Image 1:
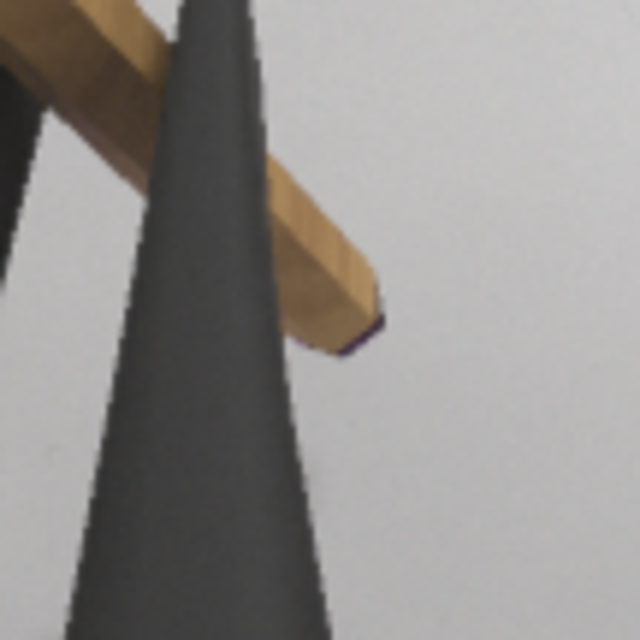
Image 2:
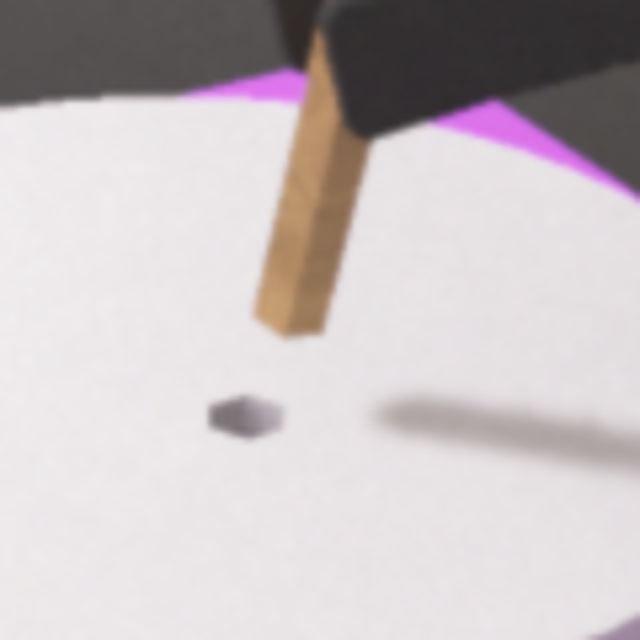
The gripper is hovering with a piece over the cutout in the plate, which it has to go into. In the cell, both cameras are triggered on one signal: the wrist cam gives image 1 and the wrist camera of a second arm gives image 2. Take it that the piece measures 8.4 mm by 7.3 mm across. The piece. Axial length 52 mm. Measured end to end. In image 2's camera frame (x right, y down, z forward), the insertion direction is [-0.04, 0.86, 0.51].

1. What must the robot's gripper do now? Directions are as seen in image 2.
Tilt the piece's rear end 8.6° left and 14.9° to the far side, pivoting on its bottom. Roll it 9.2° counterclockwise, as seen from its rear end. Move the piece 0.4 cm left and 0.3 cm to the near side. Then slide it straight in.
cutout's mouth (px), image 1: (335, 310)
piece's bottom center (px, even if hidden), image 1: (335, 306)
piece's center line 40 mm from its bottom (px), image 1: (85, 48)
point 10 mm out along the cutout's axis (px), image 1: (324, 253)
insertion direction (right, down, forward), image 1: [0.10, 0.64, 0.76]
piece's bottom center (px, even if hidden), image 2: (289, 315)
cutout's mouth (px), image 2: (247, 417)
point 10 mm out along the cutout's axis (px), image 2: (249, 327)
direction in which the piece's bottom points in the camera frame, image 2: [-0.19, 0.68, 0.70]
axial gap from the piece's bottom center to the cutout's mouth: 1.0 cm
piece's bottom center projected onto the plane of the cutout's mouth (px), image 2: (286, 404)
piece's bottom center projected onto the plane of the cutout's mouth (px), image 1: (346, 362)
